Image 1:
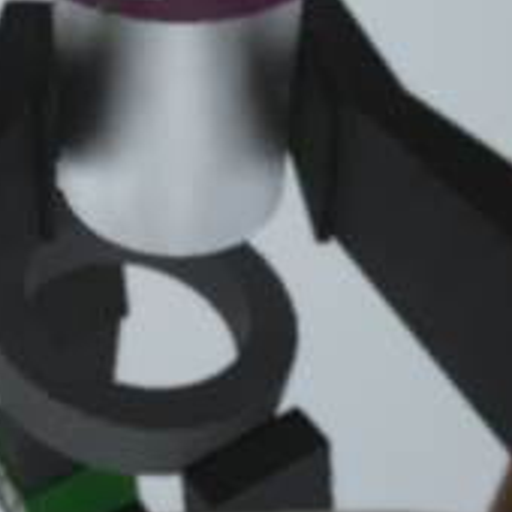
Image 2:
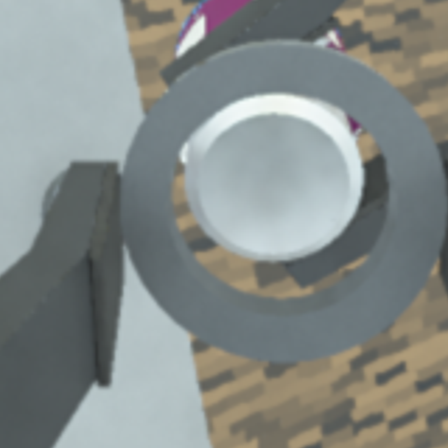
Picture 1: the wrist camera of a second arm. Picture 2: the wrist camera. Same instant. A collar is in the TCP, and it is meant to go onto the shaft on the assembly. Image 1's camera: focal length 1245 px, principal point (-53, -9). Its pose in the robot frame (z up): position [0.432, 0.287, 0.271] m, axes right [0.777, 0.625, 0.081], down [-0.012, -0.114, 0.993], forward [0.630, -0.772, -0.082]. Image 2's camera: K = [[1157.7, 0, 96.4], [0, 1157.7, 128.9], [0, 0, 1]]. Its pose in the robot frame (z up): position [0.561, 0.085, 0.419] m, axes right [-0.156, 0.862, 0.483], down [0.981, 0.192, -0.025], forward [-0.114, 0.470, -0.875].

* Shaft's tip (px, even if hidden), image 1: (170, 186)
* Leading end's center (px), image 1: (137, 297)
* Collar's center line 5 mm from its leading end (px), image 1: (131, 324)
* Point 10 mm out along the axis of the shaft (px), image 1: (169, 245)
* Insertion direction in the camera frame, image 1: [-0.09, -0.82, -0.57]
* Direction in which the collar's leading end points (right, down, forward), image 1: [0.07, -0.84, -0.54]
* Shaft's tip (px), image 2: (273, 184)
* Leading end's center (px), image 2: (279, 193)
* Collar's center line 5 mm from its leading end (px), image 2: (279, 201)
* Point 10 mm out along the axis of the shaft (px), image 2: (276, 209)
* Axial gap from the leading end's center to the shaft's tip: 17 mm
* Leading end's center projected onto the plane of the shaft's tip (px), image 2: (273, 153)
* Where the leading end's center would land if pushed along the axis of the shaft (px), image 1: (136, 201)
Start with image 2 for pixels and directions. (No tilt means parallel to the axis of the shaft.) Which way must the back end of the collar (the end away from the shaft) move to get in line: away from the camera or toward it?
Away from the camera
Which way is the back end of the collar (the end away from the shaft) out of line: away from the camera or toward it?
Toward it
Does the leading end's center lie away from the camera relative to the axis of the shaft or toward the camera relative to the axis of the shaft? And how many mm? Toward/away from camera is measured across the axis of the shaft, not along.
Toward, 5 mm
